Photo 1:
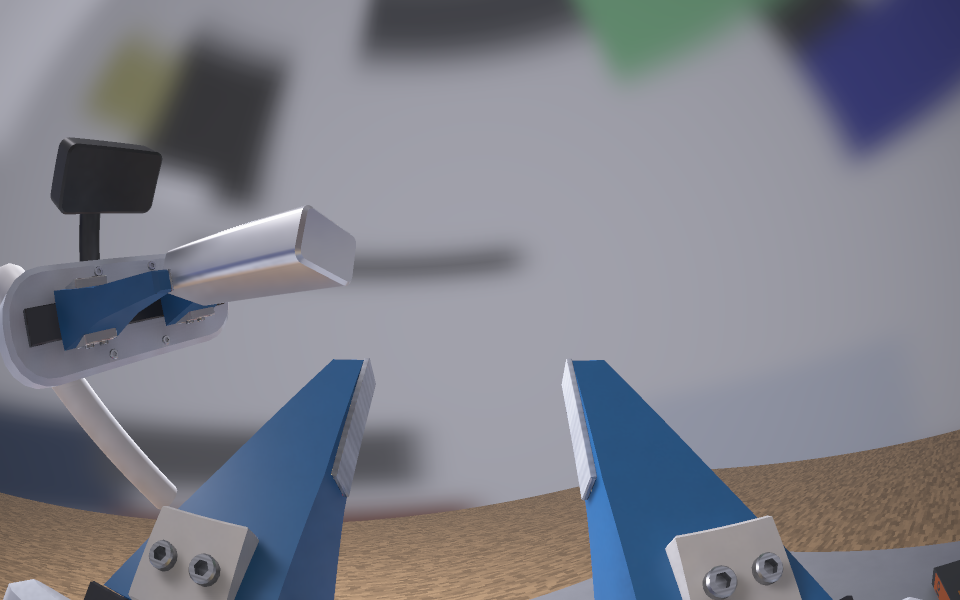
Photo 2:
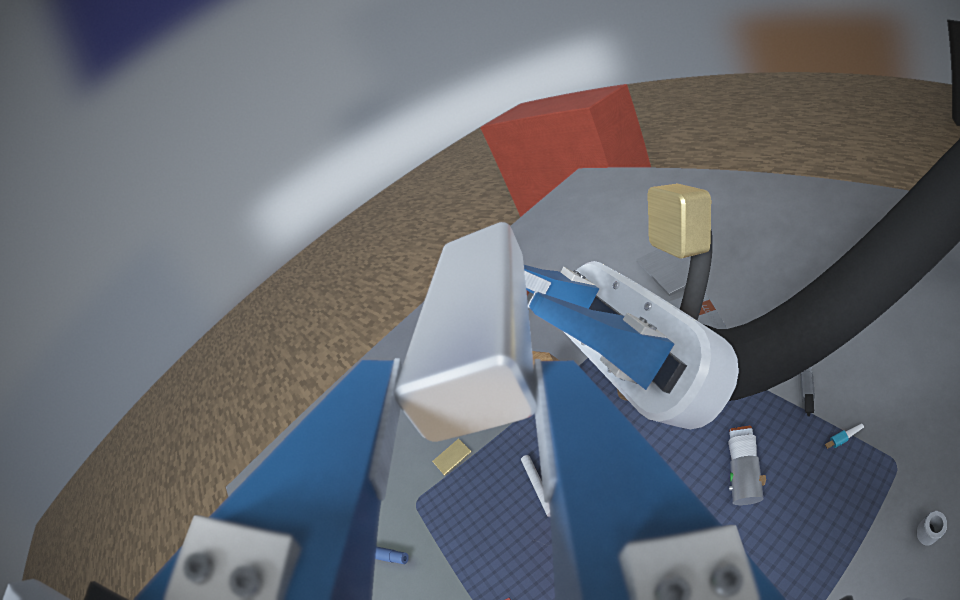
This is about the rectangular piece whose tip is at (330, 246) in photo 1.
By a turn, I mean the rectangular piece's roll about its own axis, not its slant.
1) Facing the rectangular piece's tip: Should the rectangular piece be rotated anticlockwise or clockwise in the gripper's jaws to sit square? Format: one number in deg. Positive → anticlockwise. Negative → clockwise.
24
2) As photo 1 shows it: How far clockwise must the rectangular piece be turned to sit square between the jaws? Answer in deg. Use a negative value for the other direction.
-24
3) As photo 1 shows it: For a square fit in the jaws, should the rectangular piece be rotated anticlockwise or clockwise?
Anticlockwise
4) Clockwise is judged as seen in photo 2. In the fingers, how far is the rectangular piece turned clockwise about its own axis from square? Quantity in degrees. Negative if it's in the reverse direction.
-24
